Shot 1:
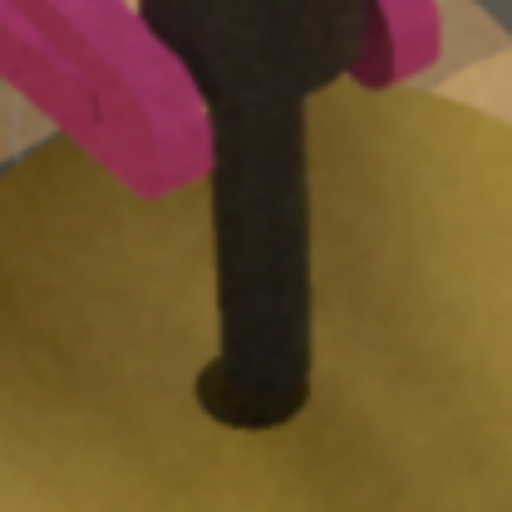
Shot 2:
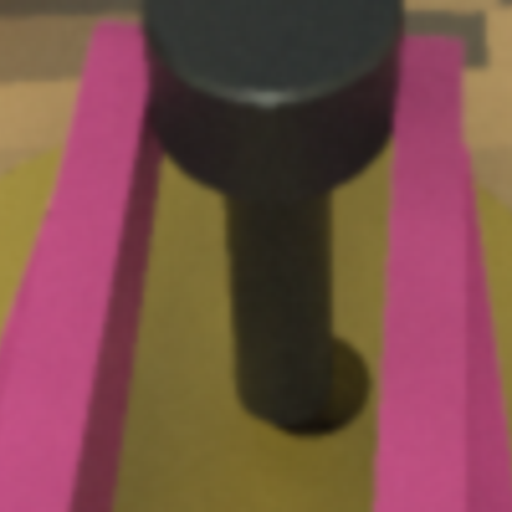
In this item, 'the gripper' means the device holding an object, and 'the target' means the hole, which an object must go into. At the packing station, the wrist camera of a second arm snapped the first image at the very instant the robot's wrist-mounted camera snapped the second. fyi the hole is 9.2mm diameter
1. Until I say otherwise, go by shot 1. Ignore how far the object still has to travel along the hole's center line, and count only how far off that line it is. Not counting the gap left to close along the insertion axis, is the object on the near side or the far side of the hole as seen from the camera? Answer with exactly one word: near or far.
far

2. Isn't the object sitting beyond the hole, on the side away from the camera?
Yes

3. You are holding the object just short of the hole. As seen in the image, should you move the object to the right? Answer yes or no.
No
